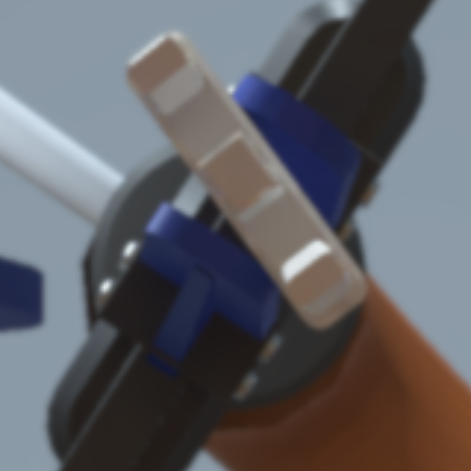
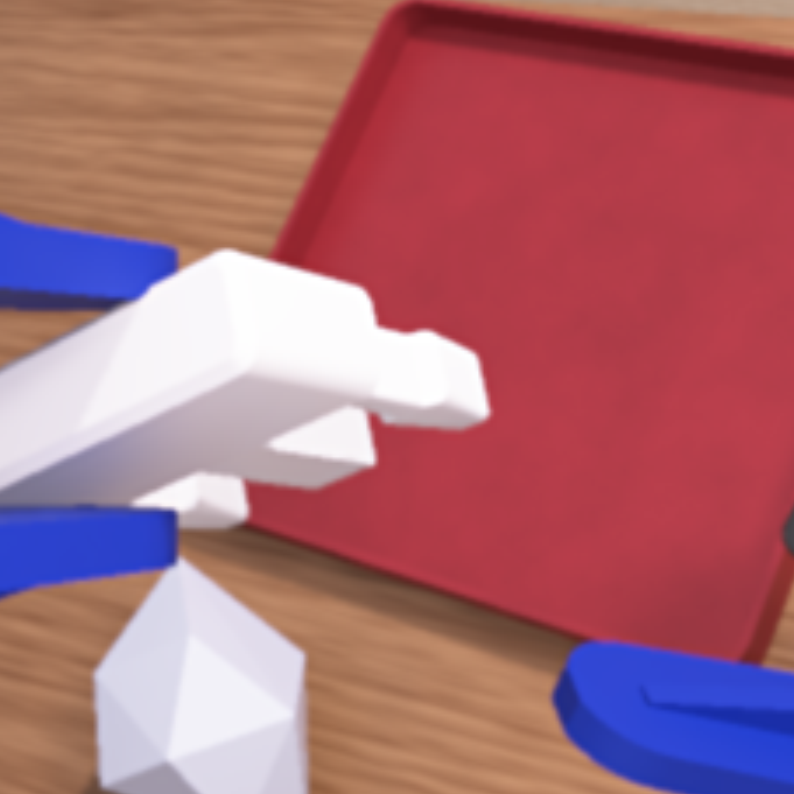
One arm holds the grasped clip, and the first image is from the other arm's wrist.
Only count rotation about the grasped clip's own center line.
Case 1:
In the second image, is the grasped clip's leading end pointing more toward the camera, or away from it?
Away
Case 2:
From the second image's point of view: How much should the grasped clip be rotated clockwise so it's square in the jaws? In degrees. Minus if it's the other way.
19.5
